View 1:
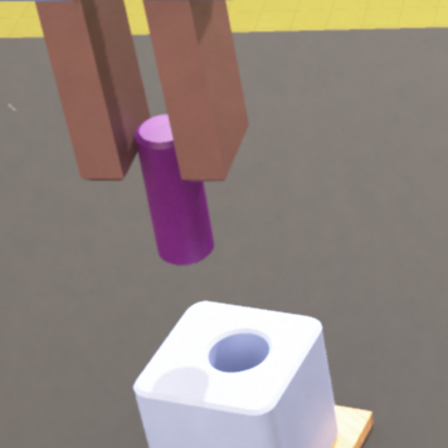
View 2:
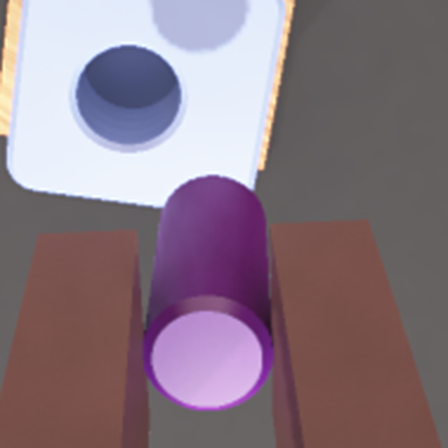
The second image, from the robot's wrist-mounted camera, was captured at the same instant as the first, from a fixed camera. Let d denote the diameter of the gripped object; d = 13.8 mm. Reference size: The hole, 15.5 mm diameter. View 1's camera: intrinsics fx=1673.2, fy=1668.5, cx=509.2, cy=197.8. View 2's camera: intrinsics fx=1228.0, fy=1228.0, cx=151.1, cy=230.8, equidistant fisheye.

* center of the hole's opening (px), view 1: (238, 350)
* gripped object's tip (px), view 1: (186, 250)
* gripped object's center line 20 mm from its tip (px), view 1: (174, 185)
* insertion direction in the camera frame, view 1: [0.07, 0.81, 0.58]
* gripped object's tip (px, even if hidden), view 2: (213, 220)
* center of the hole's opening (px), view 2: (128, 97)
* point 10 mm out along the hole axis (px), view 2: (125, 120)
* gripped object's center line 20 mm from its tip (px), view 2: (210, 288)
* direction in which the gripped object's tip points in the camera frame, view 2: [0.06, -0.40, 0.91]
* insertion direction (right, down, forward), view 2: [0.02, -0.42, 0.91]
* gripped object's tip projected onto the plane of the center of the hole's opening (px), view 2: (209, 154)
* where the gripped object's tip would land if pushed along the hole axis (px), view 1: (203, 324)
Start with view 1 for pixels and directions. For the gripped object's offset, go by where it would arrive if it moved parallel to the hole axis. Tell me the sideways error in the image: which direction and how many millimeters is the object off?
Left, 7.0 mm
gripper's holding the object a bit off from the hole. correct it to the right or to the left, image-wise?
to the right
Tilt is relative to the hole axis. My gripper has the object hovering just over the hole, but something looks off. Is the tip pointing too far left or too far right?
Too far left.
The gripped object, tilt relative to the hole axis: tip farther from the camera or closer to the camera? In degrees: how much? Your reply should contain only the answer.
2 degrees farther
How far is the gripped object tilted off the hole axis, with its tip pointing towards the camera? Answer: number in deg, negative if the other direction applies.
-2
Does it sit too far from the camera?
Yes.
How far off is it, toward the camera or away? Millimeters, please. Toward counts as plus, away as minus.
-13.0 mm
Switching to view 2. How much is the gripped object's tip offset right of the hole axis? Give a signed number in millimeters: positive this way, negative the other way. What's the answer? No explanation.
+12.0
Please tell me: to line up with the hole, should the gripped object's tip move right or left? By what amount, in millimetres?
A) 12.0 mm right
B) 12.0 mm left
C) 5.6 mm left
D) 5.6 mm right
B
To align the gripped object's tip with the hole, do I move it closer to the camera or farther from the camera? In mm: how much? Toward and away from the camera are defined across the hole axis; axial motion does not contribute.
8.6 mm closer
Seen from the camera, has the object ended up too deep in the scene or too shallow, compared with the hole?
Too deep
